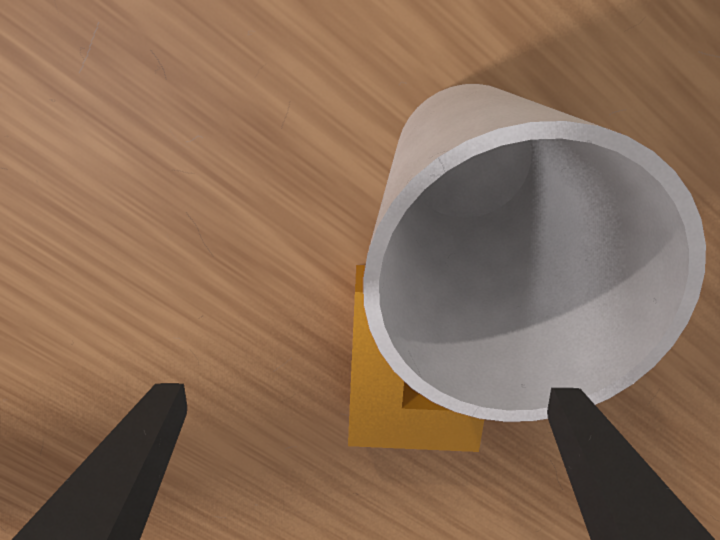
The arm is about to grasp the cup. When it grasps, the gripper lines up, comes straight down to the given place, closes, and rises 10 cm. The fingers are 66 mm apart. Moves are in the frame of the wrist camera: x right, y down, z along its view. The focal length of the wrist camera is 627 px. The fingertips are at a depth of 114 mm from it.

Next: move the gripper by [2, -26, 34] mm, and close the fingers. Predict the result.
It's held firmly, and lifts cleanly.

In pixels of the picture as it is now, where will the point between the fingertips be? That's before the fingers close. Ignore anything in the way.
[375, 258]

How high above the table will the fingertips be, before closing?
94 mm

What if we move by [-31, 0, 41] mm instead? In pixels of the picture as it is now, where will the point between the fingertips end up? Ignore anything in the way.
[239, 364]

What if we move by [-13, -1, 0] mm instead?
[294, 393]

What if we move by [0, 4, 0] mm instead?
[366, 418]
